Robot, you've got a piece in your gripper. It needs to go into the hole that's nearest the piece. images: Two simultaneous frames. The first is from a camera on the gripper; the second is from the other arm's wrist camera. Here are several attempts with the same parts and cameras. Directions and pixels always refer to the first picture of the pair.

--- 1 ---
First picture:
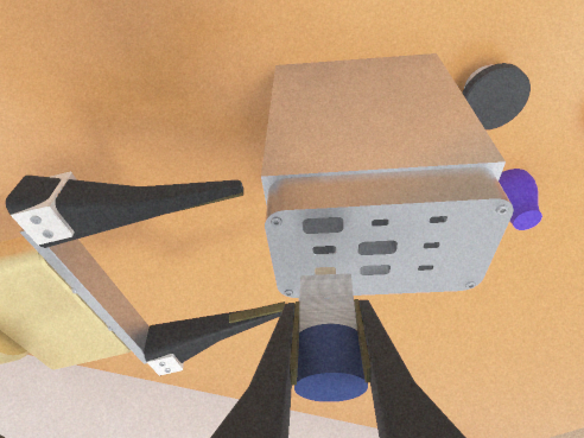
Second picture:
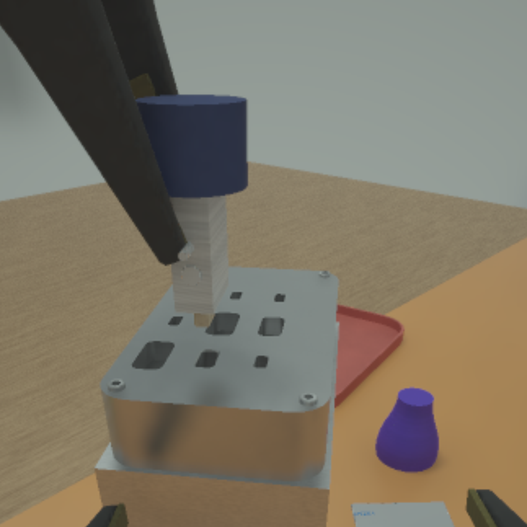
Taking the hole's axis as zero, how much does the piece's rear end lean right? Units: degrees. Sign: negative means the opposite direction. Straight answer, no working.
0
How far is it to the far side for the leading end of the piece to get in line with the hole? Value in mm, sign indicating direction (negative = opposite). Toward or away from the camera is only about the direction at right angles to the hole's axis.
0.0
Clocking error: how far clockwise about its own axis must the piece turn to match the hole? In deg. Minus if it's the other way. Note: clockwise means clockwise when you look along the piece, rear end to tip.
0
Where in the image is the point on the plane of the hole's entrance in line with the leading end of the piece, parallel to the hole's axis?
[324, 250]

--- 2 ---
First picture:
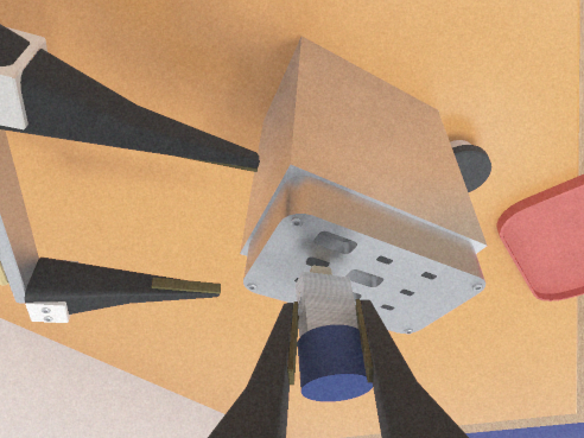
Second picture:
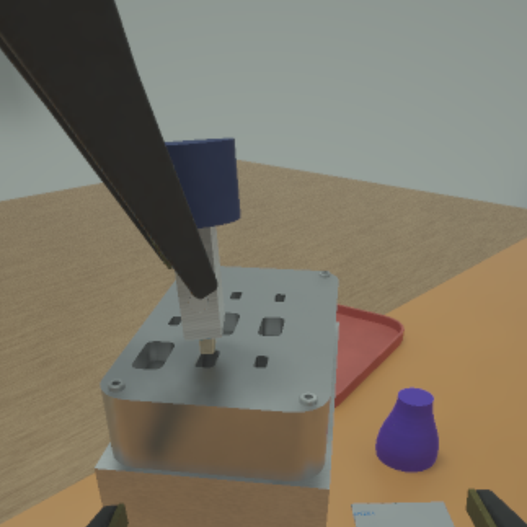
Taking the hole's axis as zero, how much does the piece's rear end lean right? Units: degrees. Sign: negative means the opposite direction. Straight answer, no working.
6
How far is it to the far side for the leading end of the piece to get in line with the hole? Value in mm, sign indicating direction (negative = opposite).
-0.9
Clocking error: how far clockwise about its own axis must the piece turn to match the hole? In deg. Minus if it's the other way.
9
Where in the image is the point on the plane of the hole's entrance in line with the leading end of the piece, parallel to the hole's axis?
[320, 264]
